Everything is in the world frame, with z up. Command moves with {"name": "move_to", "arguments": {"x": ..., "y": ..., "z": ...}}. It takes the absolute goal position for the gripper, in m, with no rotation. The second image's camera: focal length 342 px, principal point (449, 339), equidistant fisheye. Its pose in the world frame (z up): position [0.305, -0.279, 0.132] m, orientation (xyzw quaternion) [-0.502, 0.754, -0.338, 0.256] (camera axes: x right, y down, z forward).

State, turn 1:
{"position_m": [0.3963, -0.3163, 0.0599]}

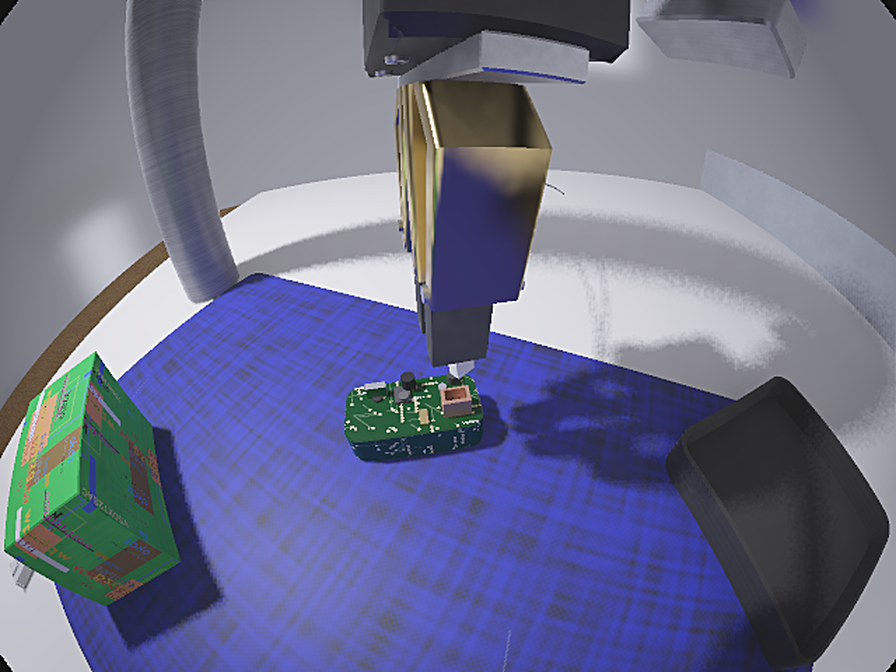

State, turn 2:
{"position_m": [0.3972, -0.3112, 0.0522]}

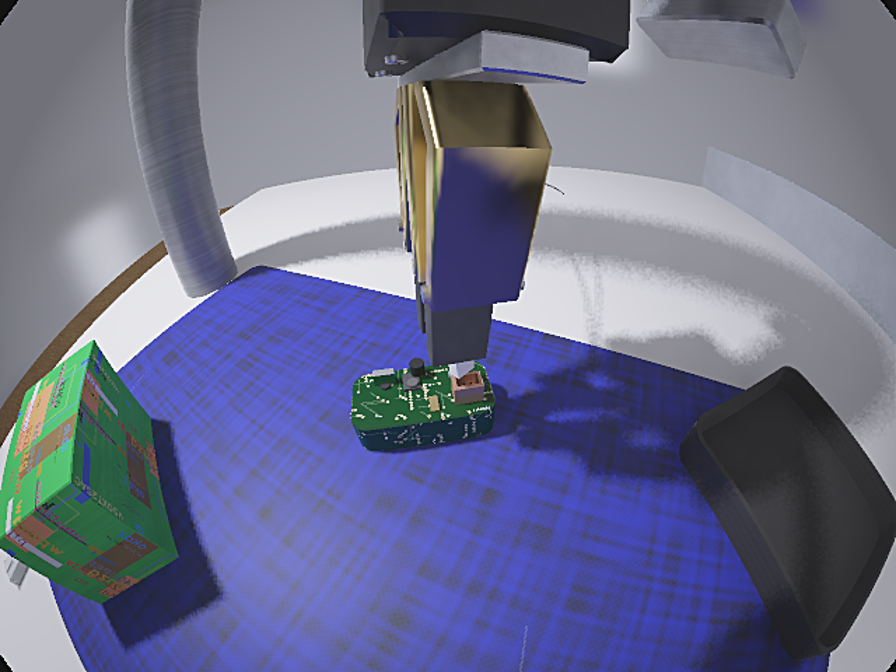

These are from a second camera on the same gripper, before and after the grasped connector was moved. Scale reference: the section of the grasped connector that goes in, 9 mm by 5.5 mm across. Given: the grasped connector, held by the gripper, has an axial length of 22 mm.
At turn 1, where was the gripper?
[0.3963, -0.3163, 0.0599]
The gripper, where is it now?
[0.3972, -0.3112, 0.0522]
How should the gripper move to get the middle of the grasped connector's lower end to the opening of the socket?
{"name": "move_to", "arguments": {"x": 0.3967, "y": -0.3131, "z": 0.0463}}
